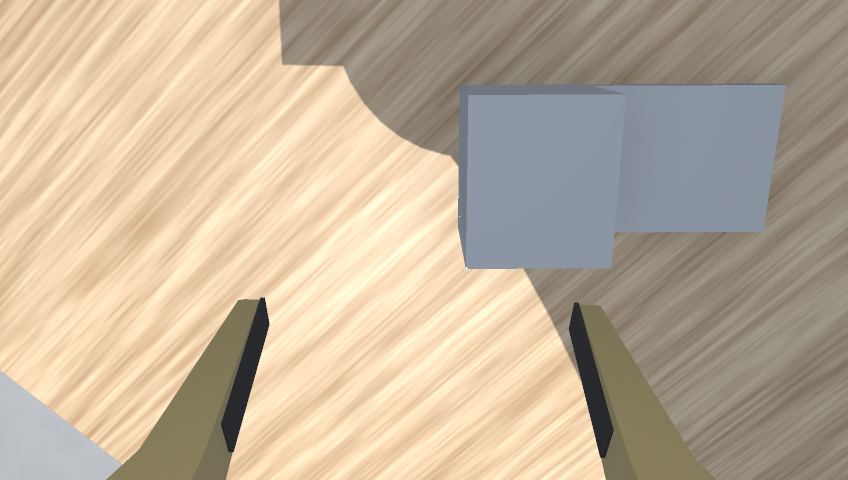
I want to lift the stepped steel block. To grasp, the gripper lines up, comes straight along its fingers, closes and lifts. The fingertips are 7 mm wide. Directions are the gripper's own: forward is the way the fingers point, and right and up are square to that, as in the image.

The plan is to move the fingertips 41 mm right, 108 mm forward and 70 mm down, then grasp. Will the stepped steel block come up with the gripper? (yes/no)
no

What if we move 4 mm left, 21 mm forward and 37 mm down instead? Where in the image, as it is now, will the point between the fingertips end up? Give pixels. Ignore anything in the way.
(401, 362)

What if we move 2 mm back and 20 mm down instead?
(418, 388)

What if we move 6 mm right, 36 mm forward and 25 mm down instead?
(443, 290)

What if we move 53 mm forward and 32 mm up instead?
(423, 61)

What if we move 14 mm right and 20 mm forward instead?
(481, 253)

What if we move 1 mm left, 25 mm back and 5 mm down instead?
(411, 432)

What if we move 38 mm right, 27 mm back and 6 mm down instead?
(637, 449)

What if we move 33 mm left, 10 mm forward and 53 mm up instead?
(223, 31)
